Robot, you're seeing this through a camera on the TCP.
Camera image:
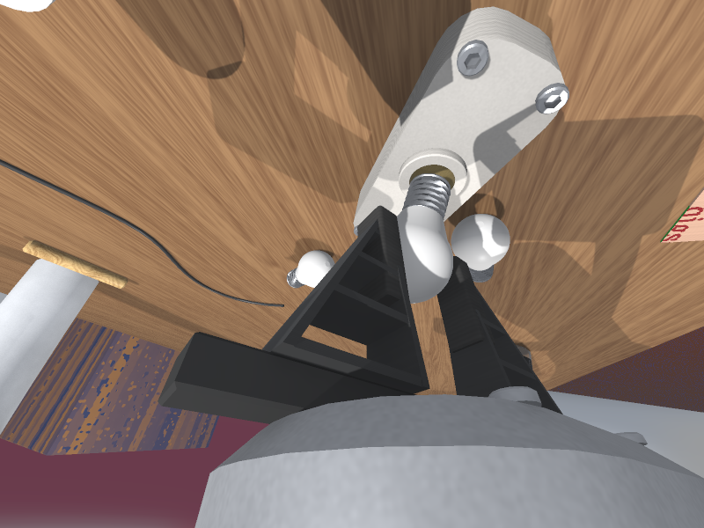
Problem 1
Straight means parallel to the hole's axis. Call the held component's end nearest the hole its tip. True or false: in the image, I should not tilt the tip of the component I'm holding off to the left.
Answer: False
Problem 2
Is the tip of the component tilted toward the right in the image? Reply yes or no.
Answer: yes
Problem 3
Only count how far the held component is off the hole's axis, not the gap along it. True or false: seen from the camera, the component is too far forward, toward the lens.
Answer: False
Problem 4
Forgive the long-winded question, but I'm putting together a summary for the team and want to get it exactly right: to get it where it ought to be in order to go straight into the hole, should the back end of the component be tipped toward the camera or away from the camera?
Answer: Toward
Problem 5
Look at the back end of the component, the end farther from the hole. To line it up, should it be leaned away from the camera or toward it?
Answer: Toward it
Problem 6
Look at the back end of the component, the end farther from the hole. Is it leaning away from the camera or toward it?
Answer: Away
